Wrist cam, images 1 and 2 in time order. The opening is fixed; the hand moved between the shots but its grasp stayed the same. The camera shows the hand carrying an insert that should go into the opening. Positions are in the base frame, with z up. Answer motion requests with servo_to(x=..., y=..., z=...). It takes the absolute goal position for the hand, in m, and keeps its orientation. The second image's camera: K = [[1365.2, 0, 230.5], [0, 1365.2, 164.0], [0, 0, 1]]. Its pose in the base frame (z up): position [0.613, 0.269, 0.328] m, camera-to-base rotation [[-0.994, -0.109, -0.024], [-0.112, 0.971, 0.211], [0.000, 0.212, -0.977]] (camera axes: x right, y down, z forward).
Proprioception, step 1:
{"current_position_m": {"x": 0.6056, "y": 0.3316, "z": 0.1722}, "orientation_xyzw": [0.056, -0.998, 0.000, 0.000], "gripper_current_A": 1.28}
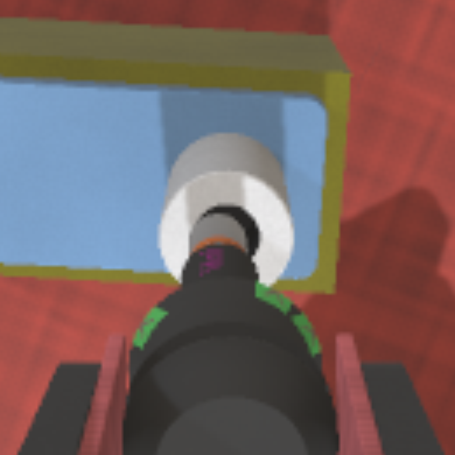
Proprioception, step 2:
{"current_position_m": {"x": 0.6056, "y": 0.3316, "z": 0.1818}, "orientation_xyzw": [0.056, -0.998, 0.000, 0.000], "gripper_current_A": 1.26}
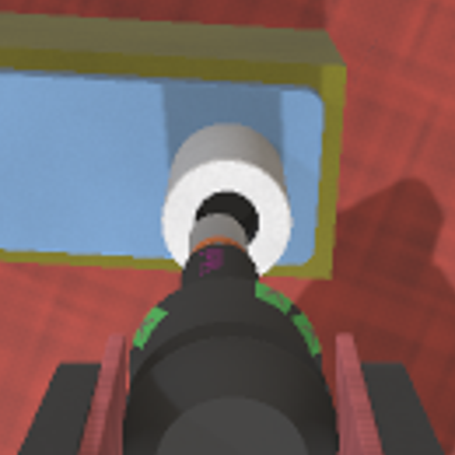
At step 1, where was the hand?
{"x": 0.6056, "y": 0.3316, "z": 0.1722}
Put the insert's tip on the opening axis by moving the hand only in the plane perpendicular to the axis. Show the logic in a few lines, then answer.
Now at {"x": 0.6056, "y": 0.3316, "z": 0.1818}
Move by {"x": -0.0015, "y": -0.0003, "z": 0.0000}
x: 0.6056 - 0.0015 = 0.6041
y: 0.3316 - 0.0003 = 0.3313
z: 0.1818 + 0.0000 = 0.1818
Answer: servo_to(x=0.6041, y=0.3313, z=0.1818)
